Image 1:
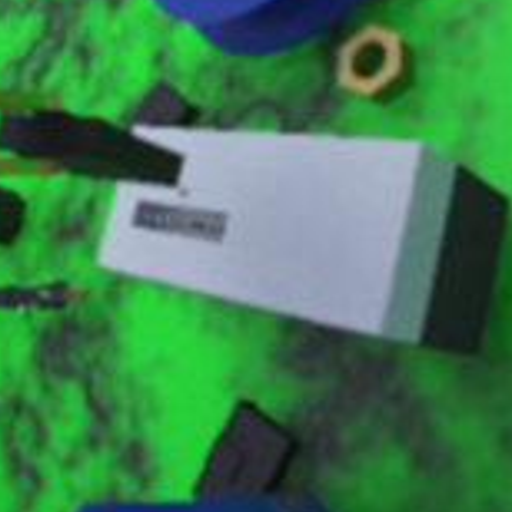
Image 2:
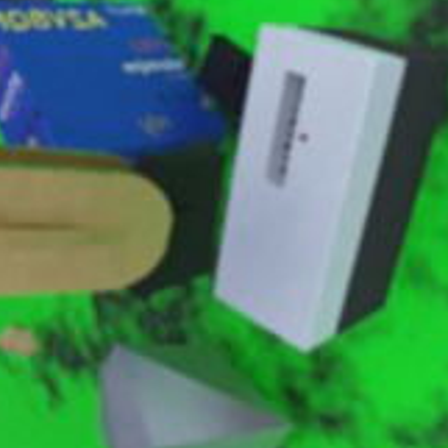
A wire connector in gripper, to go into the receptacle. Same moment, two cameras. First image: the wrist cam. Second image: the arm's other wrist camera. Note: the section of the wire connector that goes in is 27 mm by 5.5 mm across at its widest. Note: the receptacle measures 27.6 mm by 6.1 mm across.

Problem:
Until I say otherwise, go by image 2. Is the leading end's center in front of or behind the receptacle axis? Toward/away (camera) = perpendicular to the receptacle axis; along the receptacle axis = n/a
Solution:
behind

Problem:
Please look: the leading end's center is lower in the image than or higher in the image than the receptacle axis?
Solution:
lower

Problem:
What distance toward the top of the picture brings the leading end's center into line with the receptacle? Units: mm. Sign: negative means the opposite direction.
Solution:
14.1

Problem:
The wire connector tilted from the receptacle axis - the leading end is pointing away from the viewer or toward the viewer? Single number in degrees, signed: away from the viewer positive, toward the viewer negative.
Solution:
0
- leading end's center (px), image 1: (128, 167)
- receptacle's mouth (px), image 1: (176, 220)
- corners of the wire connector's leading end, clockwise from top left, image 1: (86, 148), (187, 155), (178, 189), (78, 177)
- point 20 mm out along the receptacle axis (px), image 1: (102, 195)
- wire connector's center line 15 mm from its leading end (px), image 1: (58, 140)
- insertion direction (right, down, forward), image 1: [0.63, 0.28, 0.72]
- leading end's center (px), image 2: (209, 210)
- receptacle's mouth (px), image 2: (284, 129)
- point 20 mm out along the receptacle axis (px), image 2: (225, 138)
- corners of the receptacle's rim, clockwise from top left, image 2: (286, 69), (306, 76), (283, 188), (264, 179)
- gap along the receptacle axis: 26.4 mm
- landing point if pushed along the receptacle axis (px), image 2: (288, 189)
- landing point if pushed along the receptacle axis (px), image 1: (230, 205)

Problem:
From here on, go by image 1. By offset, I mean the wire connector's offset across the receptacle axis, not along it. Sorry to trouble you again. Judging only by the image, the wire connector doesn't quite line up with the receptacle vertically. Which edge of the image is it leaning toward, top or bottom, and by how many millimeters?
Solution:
Top, 6.3 mm

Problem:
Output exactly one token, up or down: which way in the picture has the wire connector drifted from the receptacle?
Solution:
up
